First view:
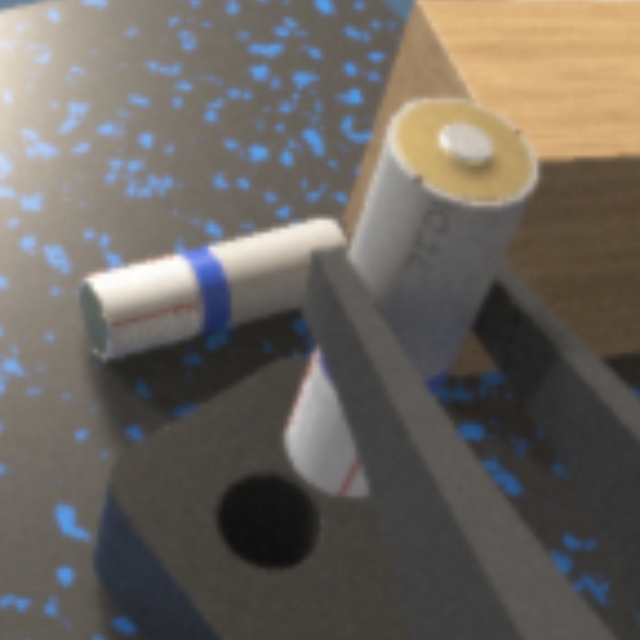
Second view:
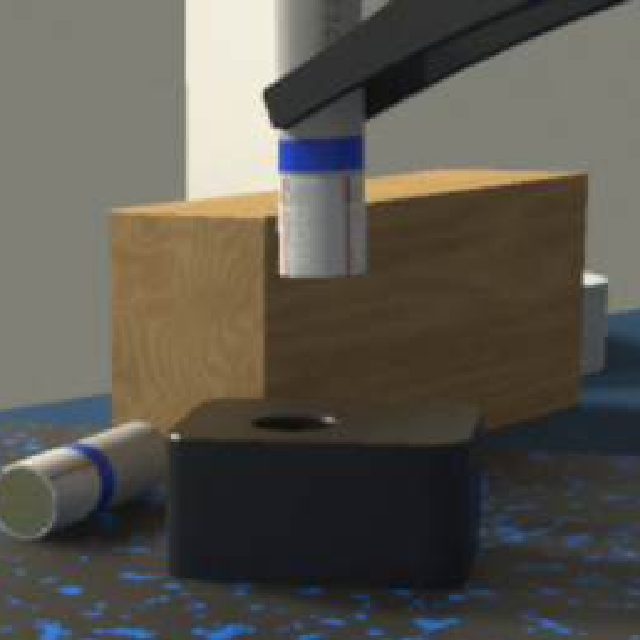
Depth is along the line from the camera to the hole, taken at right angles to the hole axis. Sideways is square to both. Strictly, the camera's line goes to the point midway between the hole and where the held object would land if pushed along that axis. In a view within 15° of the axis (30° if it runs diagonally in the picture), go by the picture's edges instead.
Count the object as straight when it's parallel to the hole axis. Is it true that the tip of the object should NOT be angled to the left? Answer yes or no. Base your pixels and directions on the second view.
no
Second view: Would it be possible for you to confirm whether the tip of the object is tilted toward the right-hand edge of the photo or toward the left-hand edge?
It is tilted toward the right-hand edge.
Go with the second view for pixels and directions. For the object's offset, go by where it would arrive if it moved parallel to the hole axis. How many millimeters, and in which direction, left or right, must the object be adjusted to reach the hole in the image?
6.9 mm, left
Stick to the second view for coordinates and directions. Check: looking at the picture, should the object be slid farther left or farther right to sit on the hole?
Farther left
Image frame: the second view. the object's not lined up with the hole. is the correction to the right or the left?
to the left
